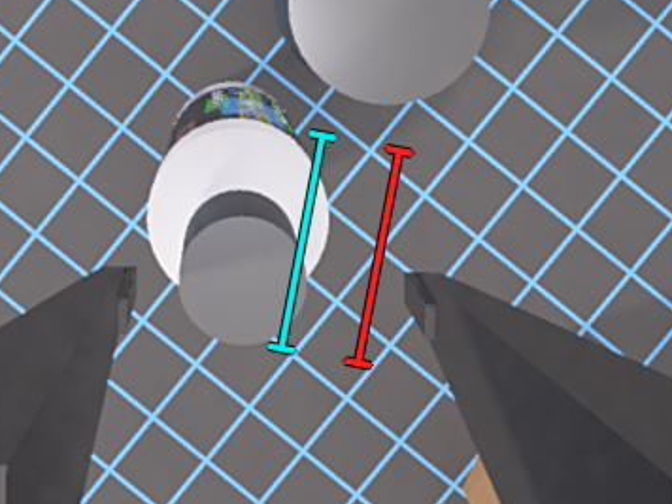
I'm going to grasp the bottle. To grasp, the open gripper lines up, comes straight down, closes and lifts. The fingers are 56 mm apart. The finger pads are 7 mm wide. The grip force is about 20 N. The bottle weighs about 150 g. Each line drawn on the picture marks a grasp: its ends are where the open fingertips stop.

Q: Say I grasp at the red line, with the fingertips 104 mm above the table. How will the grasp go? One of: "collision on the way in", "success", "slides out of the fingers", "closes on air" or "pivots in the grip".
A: closes on air
